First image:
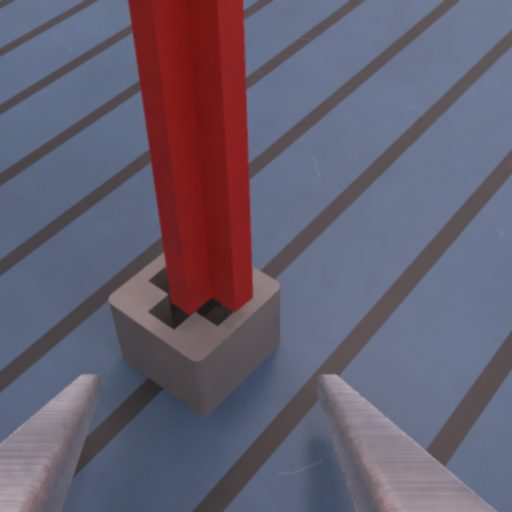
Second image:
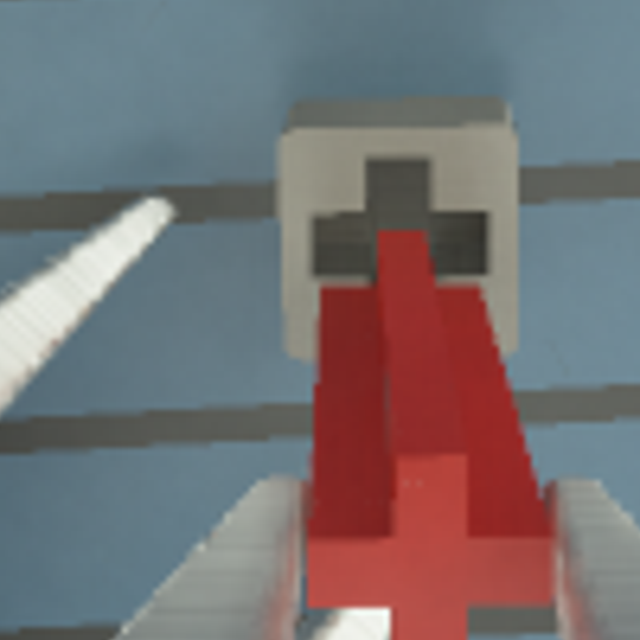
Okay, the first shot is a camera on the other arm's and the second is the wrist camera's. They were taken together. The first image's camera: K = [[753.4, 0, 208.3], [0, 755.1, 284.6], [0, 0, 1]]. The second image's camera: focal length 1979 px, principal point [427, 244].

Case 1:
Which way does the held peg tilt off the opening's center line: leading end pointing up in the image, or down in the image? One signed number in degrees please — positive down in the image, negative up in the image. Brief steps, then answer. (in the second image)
Leading end at [400, 307]
50 mm back along its center line: [413, 422]
If it were straight, that would be at [397, 435]
The difference has a component of 13.3 px up in the image
At about 8.78 px/mm, that's 13.3 / 8.78 = 1.5 mm
Its back end leans asin(1.5 / 50) = 2° that way, so its leading end points down in the image
Final answer: 2
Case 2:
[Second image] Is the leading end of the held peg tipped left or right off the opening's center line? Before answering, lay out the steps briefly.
Leading end at [400, 307]
50 mm back along its center line: [413, 422]
If it were straight, that would be at [397, 435]
The difference has a component of 15.8 px right
At about 9.28 px/mm, that's 15.8 / 9.28 = 1.7 mm
Its back end leans asin(1.7 / 50) = 2° that way, so its leading end points left
Final answer: left
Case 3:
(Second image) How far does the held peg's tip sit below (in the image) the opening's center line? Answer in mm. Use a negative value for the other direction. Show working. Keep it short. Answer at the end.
Leading end at [400, 307], opening at [400, 244]
Gap along the axis ≈ 7.6 mm
Pushed straight in, it lands at [400, 292]
Its miss has a component of 47.8 px down in the image
Scale that way ≈ 7.13 px/mm
Offset = 47.8 / 7.13 = 6.7 mm
Final answer: 6.7
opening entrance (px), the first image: [194, 292]
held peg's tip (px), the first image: [211, 284]
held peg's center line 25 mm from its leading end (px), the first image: [204, 202]
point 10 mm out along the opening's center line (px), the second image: [399, 263]
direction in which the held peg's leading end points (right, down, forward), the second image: [-0.04, -0.22, 0.98]
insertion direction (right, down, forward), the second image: [-0.01, -0.25, 0.97]
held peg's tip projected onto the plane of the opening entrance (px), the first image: [213, 304]
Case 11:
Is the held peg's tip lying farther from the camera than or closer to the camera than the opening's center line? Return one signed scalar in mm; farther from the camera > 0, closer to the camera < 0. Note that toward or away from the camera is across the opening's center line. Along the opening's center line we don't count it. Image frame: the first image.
-5.0
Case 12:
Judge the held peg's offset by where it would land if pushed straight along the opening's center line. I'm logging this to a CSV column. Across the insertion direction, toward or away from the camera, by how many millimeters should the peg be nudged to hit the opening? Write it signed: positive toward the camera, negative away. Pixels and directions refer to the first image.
-5.0
